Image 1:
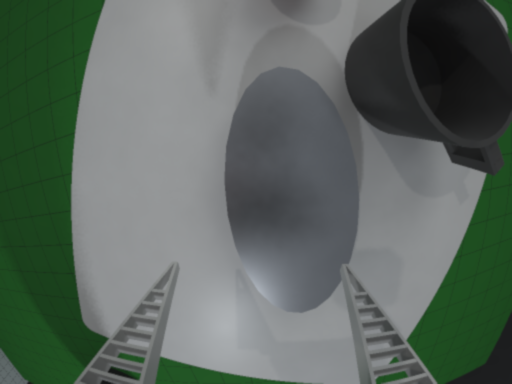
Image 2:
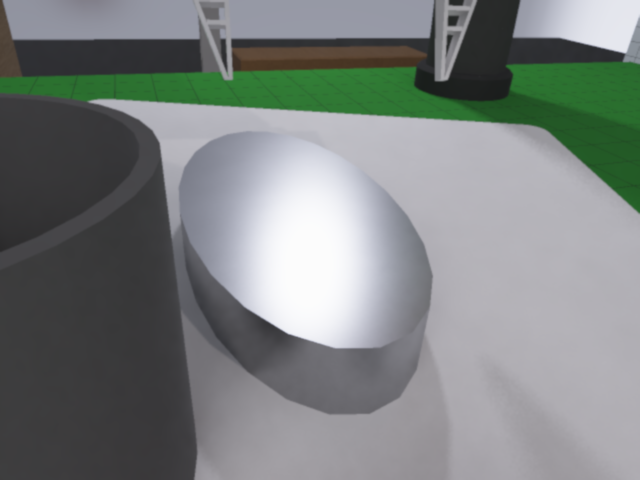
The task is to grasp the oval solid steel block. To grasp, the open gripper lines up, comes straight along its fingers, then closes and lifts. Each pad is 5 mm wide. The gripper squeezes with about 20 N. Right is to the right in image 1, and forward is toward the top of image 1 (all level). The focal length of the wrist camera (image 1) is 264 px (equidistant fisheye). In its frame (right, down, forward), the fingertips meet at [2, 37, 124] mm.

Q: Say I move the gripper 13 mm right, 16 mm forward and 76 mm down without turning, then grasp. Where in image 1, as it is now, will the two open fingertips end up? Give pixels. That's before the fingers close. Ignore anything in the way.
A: [223, 194] and [331, 195]

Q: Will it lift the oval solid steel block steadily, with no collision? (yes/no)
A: no

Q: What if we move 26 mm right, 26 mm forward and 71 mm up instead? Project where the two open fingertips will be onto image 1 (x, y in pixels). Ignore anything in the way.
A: [190, 332] and [494, 301]
